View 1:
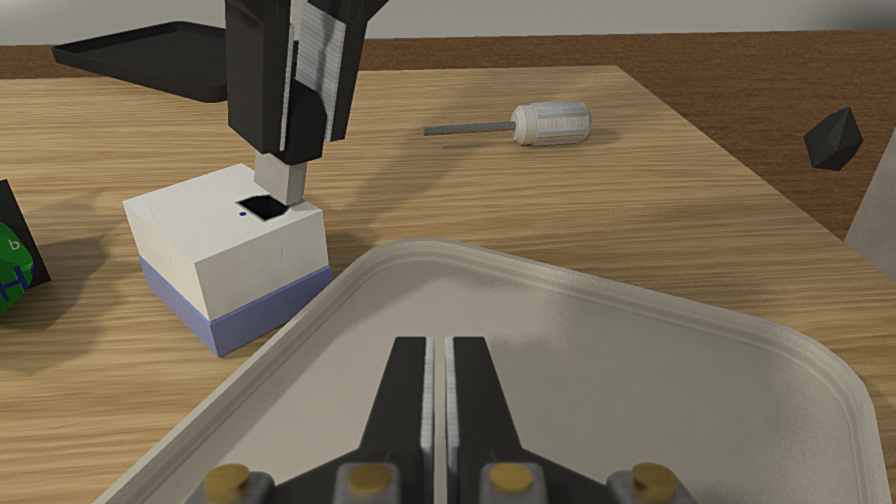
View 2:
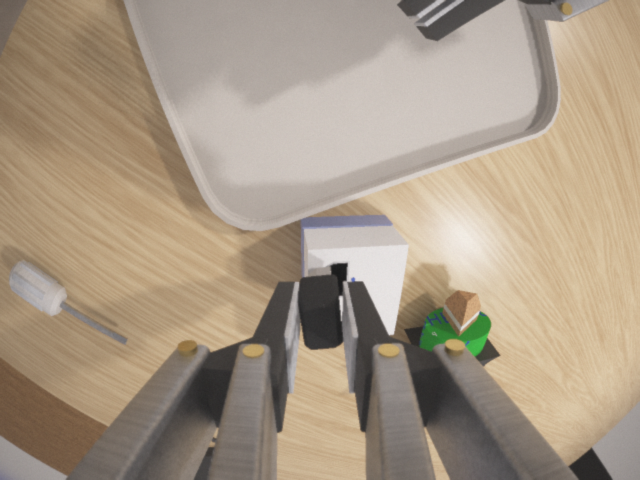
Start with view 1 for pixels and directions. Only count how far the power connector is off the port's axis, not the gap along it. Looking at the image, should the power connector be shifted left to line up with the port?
Yes
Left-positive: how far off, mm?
-6.0 mm
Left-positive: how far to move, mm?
6.0 mm
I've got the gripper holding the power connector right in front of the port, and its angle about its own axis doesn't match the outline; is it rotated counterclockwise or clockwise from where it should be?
It's rotated 6° counterclockwise from where it should be.
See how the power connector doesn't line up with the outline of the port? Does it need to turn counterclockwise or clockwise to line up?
clockwise
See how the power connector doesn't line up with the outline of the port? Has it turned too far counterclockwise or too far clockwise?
counterclockwise
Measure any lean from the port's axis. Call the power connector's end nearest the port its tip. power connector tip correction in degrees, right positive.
12
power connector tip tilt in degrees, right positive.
-12
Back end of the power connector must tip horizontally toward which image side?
Left
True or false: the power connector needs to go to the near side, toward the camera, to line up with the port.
True
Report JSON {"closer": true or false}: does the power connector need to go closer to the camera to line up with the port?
{"closer": true}
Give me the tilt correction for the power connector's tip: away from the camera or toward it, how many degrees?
Toward the camera, 6°
